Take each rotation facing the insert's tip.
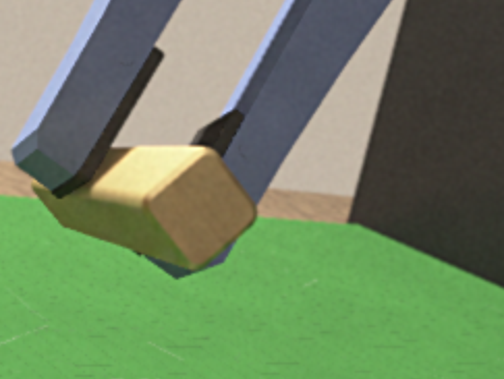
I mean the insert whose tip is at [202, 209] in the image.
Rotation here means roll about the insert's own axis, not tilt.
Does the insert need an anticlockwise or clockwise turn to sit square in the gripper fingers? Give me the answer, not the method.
Anticlockwise
